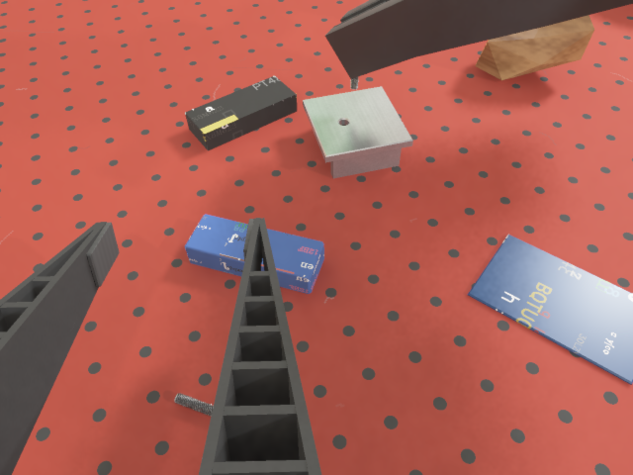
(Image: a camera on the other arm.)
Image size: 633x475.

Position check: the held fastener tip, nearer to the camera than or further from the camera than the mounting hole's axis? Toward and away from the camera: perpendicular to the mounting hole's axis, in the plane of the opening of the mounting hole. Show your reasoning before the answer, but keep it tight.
Tip at (354, 87), mounting hole at (344, 121)
Gap along the axis ≈ 9.7 mm
Pushed straight in, it lands at (353, 108)
Its miss has a component of 13.3 px further from the camera
Scale that way ≈ 1.56 px/mm
Offset = 13.3 / 1.56 = 8.5 mm
Final answer: further
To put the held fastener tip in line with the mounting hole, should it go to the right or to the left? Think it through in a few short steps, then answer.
Tip at (354, 87), mounting hole at (344, 121)
Gap along the axis ≈ 9.7 mm
Pushed straight in, it lands at (353, 108)
Its miss has a component of 8.6 px to the right
Scale that way ≈ 2.52 px/mm
Offset = 8.6 / 2.52 = 3.4 mm
Final answer: left
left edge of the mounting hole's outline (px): (339, 121)
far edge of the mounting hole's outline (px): (344, 118)
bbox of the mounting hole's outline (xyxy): [339, 118, 349, 124]
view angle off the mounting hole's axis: 52 degrees
